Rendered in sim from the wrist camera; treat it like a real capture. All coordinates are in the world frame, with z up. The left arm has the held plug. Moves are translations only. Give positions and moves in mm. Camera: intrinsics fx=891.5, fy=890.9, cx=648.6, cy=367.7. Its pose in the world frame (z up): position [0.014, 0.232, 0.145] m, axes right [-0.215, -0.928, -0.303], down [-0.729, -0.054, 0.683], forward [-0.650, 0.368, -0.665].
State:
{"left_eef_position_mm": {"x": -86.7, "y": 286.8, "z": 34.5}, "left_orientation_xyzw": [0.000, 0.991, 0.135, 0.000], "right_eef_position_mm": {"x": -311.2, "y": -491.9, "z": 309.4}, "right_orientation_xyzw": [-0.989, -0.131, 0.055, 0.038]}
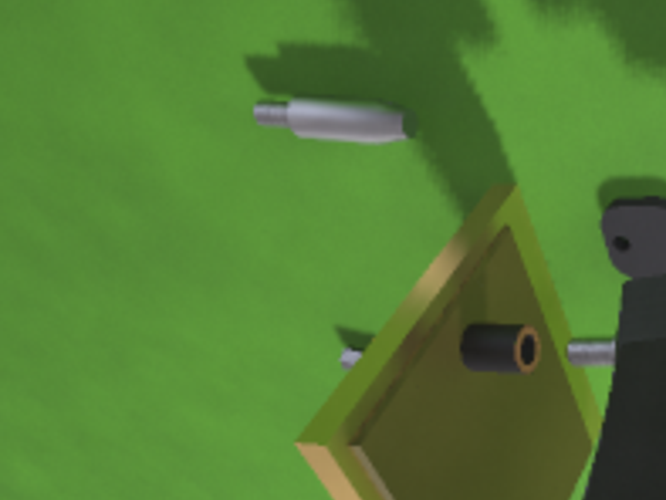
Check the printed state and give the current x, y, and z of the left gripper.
{"x": -86.7, "y": 286.8, "z": 34.5}
